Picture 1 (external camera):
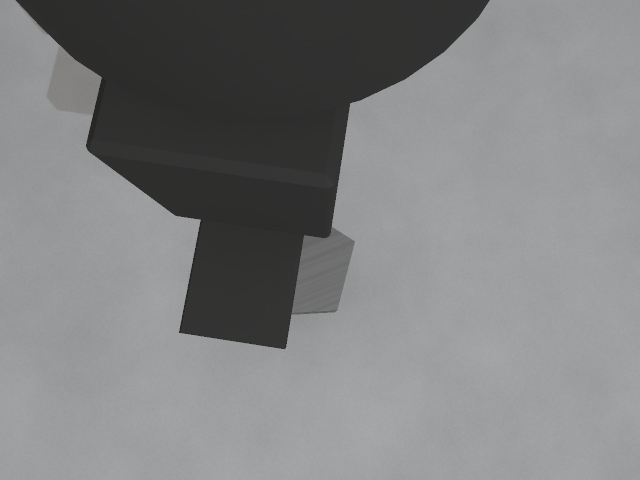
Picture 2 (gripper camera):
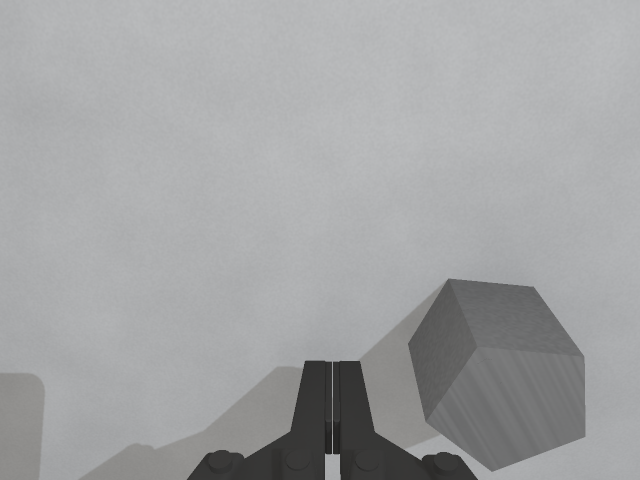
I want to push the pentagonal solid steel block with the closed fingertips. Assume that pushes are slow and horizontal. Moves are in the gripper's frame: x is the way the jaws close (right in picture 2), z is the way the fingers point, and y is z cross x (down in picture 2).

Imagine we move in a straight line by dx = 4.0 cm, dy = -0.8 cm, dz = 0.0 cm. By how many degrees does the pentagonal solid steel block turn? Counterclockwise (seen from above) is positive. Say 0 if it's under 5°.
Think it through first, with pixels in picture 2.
The push goes from (332, 376) to (491, 351).
In picture 2, it goes mostly right.
The center of mass is at (493, 366). Projected to the push's height, it's at (488, 355).
The push's line passes through the center of mass.
Pushing right, through the center of mass, slides it with almost no turn.
Answer: 0

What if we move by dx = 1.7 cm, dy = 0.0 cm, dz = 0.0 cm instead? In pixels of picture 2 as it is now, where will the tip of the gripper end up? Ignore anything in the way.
(398, 377)

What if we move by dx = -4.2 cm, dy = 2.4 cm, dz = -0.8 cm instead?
(174, 467)
